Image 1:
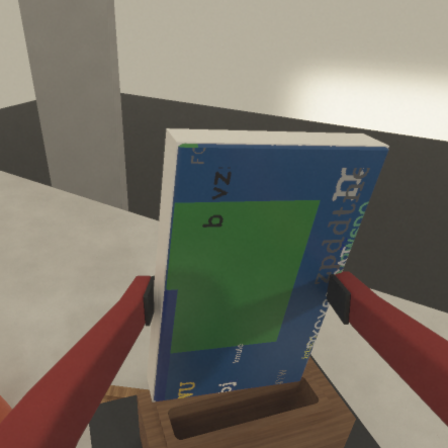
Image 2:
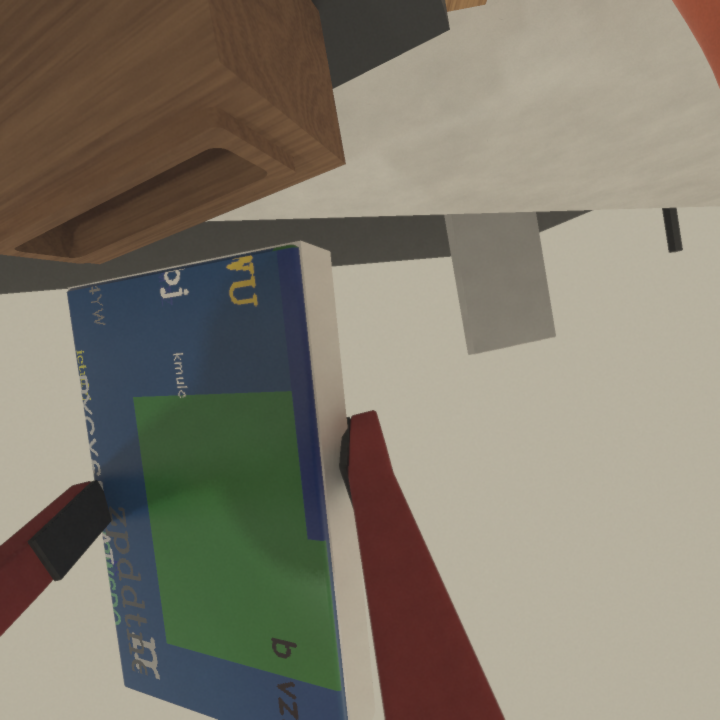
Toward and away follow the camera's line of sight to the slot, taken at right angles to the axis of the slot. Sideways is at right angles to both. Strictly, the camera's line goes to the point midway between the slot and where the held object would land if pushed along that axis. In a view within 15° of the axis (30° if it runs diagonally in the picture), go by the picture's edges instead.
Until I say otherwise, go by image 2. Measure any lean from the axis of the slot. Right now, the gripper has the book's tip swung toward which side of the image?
Right
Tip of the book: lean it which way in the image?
Left
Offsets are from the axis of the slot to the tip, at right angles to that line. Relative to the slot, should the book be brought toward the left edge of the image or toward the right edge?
It should be brought toward the left edge.
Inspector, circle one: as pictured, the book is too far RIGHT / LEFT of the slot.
Right
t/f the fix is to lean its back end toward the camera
true
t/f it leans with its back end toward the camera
false
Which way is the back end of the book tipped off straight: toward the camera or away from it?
The back end is tipped away from the camera.
